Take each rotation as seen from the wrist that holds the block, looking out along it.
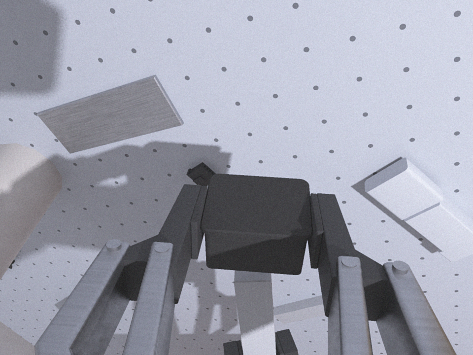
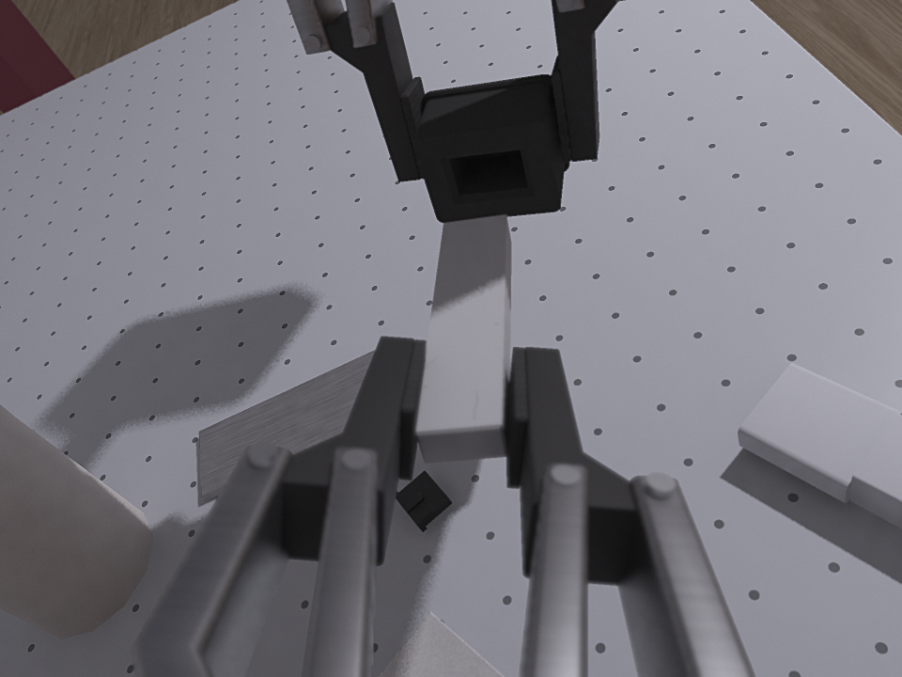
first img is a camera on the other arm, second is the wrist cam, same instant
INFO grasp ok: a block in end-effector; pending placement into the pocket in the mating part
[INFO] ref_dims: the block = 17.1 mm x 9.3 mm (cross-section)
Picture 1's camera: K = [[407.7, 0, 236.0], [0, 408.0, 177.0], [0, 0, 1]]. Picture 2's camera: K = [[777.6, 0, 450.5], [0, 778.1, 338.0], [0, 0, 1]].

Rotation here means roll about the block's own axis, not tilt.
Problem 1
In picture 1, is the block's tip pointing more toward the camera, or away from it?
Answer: Toward
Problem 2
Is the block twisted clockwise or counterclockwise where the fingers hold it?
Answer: Counterclockwise
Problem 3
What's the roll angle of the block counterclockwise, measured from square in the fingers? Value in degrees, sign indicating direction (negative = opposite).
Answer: 14
